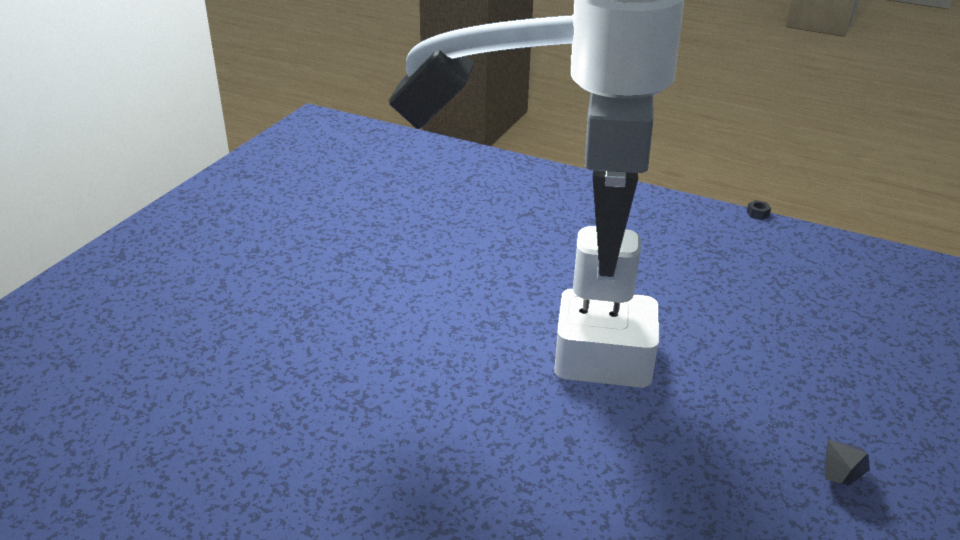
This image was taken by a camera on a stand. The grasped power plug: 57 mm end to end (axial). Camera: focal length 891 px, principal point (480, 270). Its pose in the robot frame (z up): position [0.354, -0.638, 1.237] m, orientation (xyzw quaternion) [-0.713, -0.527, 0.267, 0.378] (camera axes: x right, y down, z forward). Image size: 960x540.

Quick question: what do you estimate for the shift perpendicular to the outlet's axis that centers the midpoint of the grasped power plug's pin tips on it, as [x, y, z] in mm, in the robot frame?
[-0.5, -1.2, 0.0]
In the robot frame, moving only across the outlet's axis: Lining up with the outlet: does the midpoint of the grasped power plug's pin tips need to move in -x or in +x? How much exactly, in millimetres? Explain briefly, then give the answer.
Move right ≈ -1.3 mm, along [0.47, 0.88, 0.00]
Move away from the camera ≈ -0.2 mm, along [-0.88, 0.47, 0.00]
x: -1.3 × 0.47 + -0.2 × -0.88 = -0.4 mm
Final answer: -x, 0.4 mm
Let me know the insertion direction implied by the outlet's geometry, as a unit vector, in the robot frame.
[0.00, 0.00, -1.00]
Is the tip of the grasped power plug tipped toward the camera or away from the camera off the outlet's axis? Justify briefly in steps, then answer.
Tip at (600, 310)
20 mm back along its center line: (603, 286)
If it were straight, that would be at (603, 284)
The difference has a component of 1.7 px toward the camera
At about 0.94 px/mm, that's 1.7 / 0.94 = 1.8 mm
Its tail end leans asin(1.8 / 20) = 5° that way, so its tip points away from the camera
Final answer: Away
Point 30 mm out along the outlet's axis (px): (603, 273)
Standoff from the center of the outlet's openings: 2.0 mm
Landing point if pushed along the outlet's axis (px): (600, 312)
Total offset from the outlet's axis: 1.3 mm
